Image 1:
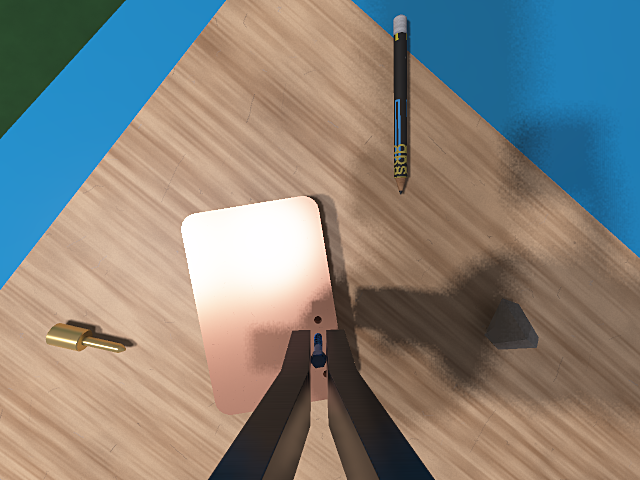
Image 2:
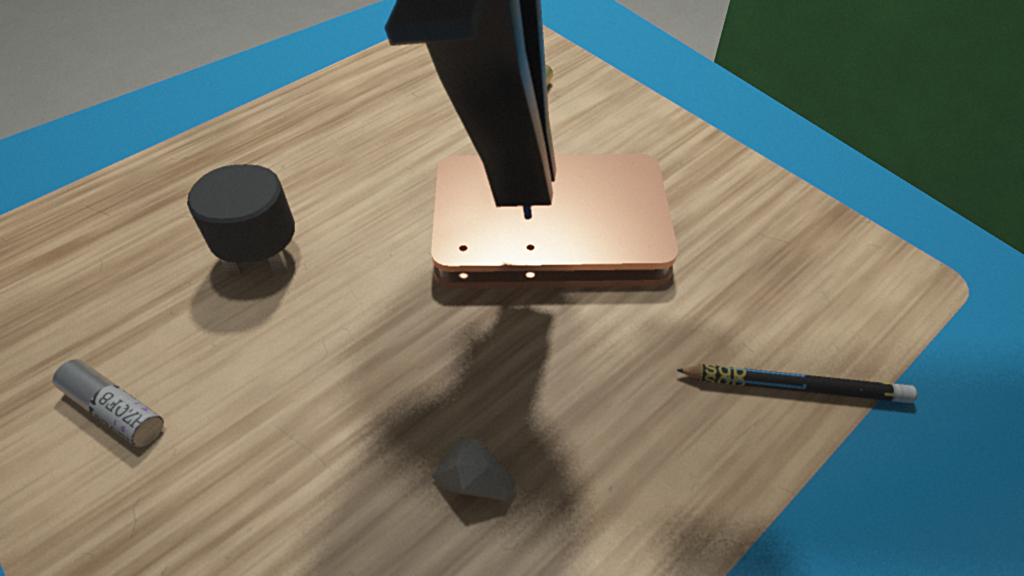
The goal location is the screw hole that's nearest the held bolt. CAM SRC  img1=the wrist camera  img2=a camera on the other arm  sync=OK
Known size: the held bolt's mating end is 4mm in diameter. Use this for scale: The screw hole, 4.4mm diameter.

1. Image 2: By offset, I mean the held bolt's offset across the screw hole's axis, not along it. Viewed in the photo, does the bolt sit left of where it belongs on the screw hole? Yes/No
Yes
